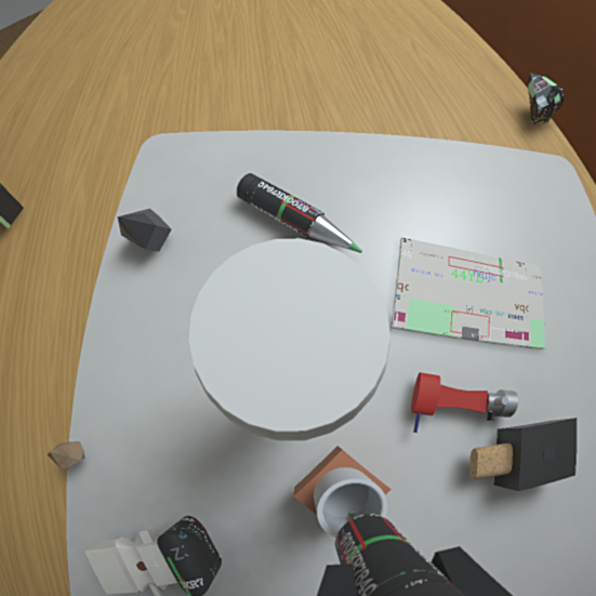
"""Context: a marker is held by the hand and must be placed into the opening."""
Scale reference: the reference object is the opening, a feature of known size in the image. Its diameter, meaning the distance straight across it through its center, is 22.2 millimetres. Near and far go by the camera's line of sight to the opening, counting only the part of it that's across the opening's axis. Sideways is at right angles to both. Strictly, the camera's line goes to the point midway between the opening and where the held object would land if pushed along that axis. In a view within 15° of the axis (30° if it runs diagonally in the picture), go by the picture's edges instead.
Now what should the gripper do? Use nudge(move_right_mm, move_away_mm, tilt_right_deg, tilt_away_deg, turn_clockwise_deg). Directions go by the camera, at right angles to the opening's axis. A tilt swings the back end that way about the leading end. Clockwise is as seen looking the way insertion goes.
nudge(1.4, -0.9, 0, 0, 0)
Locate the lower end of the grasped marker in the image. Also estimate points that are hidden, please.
(350, 513)
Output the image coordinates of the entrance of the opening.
(352, 510)
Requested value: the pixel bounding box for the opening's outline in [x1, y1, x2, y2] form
[323, 483, 381, 535]
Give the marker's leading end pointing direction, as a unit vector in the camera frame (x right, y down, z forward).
[0.01, 0.49, 0.87]
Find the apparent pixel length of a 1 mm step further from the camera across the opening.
2.3
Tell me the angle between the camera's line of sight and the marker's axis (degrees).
19
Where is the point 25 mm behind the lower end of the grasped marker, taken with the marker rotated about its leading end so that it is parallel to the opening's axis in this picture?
(362, 534)
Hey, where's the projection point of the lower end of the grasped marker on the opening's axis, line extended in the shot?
(353, 510)
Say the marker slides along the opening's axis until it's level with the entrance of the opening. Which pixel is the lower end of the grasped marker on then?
(350, 513)
